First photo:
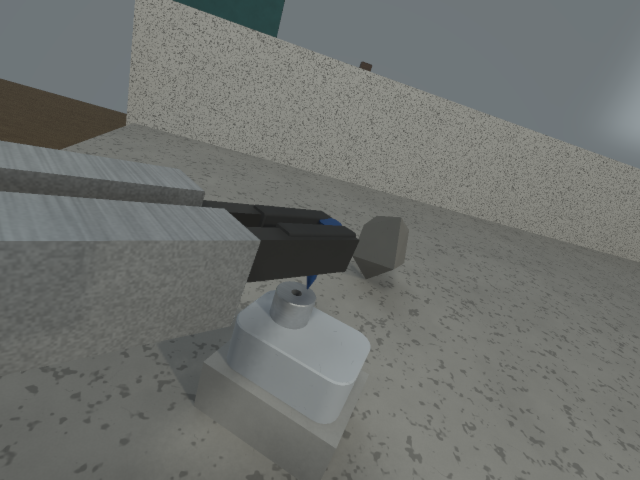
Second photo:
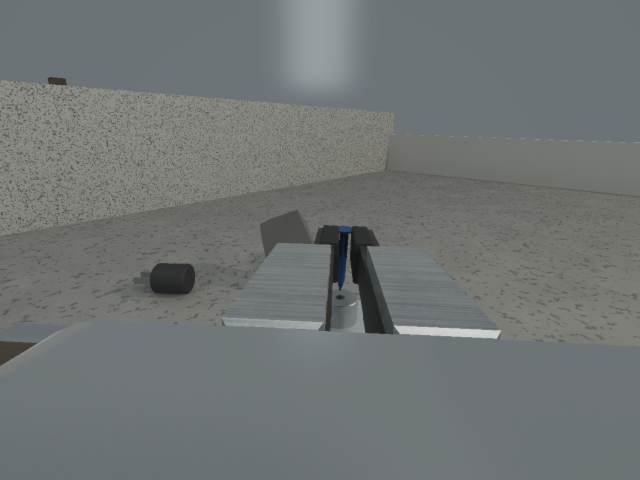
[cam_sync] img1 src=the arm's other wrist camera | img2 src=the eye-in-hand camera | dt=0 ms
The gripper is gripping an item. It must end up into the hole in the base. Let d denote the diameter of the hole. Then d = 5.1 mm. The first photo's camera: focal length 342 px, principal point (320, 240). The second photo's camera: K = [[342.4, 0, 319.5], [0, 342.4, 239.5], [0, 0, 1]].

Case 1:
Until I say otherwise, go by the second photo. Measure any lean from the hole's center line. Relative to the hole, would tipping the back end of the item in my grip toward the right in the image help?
No

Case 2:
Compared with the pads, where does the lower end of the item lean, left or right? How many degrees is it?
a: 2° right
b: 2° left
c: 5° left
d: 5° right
b

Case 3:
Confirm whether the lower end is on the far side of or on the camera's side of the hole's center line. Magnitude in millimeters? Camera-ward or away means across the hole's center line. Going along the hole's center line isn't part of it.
far side, 6.5 mm

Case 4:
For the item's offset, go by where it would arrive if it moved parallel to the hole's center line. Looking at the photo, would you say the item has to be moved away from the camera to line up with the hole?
No
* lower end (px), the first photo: (307, 288)
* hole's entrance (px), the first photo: (296, 292)
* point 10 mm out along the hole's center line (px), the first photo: (302, 274)
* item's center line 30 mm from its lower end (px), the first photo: (326, 233)
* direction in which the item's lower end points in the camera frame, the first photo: [-0.29, 0.85, 0.43]
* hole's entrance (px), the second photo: (340, 297)
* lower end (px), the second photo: (340, 290)
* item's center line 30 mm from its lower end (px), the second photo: (343, 239)
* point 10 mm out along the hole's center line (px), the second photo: (340, 280)
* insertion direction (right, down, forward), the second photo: [-0.02, 0.95, 0.32]
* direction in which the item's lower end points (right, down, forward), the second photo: [-0.05, 0.94, 0.35]
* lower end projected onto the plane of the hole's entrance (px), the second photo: (339, 291)
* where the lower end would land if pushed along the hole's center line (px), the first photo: (307, 289)
